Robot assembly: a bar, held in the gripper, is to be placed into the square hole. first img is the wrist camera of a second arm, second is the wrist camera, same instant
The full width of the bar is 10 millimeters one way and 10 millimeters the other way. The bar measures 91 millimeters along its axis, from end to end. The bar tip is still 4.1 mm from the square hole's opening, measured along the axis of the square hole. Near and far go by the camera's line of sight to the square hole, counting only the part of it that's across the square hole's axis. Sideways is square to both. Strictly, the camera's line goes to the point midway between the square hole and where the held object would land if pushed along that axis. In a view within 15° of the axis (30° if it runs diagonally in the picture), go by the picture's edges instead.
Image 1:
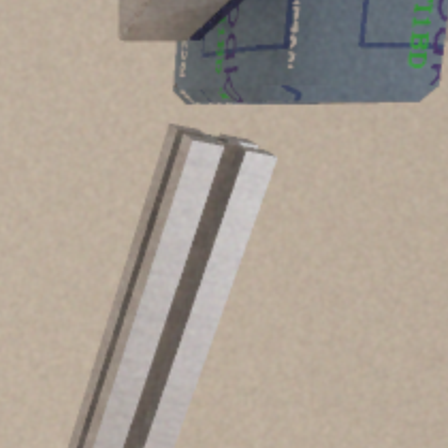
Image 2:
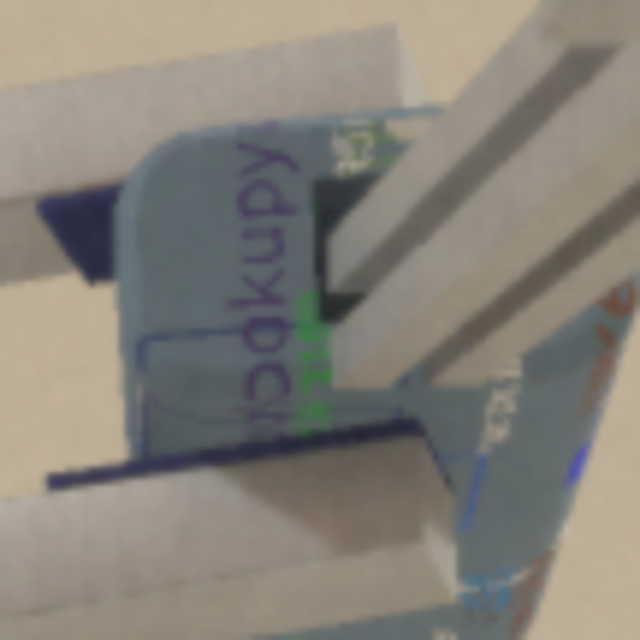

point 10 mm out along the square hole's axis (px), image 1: [274, 190]
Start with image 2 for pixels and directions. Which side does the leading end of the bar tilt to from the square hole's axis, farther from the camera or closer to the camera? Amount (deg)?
9° farther
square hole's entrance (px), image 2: [393, 243]
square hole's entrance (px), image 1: [282, 103]
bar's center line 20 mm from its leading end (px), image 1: [168, 298]
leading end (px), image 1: [221, 139]
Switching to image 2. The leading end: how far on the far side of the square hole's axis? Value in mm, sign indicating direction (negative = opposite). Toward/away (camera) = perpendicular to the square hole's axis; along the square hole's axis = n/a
-6.6
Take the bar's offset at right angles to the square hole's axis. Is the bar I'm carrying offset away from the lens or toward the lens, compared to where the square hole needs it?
It's offset toward the lens.
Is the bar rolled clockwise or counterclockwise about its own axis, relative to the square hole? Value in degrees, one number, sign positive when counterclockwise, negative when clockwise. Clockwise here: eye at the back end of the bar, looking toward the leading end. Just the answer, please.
0
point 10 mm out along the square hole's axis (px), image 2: [402, 178]
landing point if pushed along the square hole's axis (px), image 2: [400, 336]
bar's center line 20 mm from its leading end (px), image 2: [487, 236]
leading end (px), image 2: [404, 311]
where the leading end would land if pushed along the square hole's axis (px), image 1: [224, 103]
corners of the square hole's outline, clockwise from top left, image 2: [311, 178], [468, 164], [477, 310], [317, 323]
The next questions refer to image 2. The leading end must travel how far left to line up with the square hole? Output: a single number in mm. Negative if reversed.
+1.4
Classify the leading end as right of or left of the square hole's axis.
right
